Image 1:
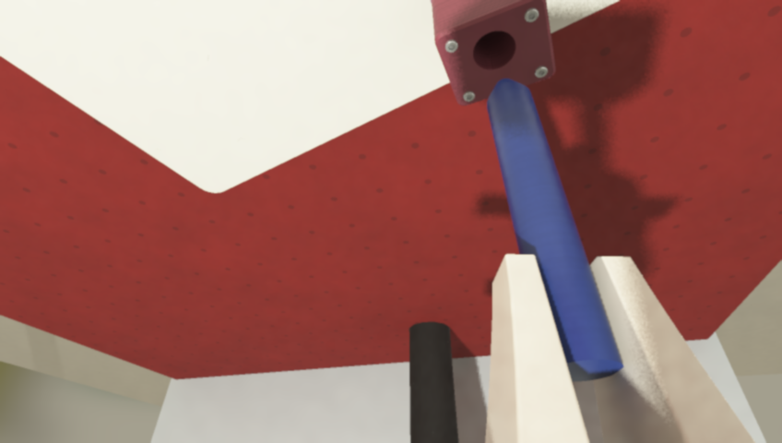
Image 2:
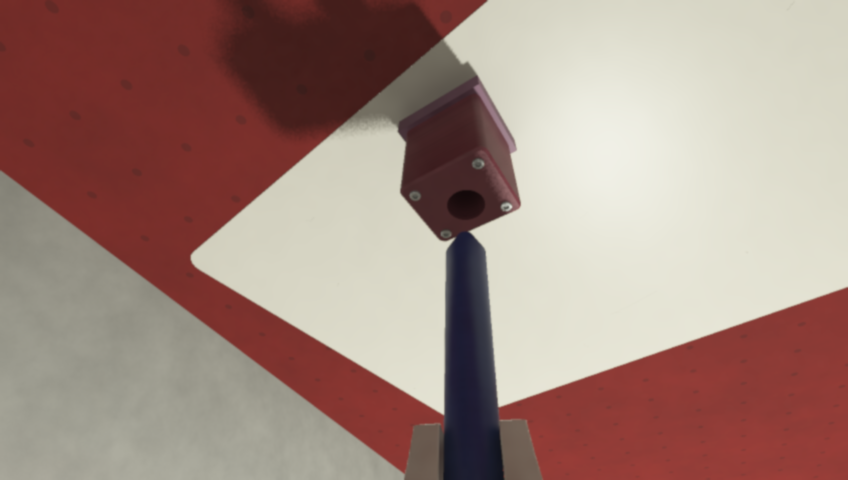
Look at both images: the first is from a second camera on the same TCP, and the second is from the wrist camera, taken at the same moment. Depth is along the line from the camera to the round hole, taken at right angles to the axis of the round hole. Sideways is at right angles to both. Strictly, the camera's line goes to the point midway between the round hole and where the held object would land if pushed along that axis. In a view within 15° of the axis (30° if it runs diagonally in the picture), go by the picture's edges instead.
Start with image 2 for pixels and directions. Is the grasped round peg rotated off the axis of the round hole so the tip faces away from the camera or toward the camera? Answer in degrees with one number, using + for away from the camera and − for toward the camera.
-1.4
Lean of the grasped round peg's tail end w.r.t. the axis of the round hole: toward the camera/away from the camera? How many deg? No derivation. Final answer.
away, 1.4°
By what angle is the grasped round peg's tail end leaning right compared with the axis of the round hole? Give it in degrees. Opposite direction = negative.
-0.9
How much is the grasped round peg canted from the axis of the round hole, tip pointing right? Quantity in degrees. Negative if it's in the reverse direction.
+0.9
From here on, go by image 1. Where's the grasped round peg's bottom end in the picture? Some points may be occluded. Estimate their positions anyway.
(504, 86)
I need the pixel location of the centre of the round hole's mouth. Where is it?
(494, 51)
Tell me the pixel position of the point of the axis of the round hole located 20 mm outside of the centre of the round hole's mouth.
(501, 84)
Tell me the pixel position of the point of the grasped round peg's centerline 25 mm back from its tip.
(518, 134)
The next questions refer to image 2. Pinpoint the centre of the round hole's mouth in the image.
(466, 205)
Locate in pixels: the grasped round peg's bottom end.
(465, 237)
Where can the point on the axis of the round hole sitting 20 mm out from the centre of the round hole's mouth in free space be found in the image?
(468, 238)
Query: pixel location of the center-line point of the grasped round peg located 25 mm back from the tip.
(466, 289)
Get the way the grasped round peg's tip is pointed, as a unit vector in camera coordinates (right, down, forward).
[0.04, -0.69, 0.72]
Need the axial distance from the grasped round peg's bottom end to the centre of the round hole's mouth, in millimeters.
20.2 mm
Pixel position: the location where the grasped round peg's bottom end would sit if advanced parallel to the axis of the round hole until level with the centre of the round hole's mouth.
(463, 204)
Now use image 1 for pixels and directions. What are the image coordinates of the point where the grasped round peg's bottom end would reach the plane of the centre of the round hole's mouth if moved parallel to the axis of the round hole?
(496, 53)
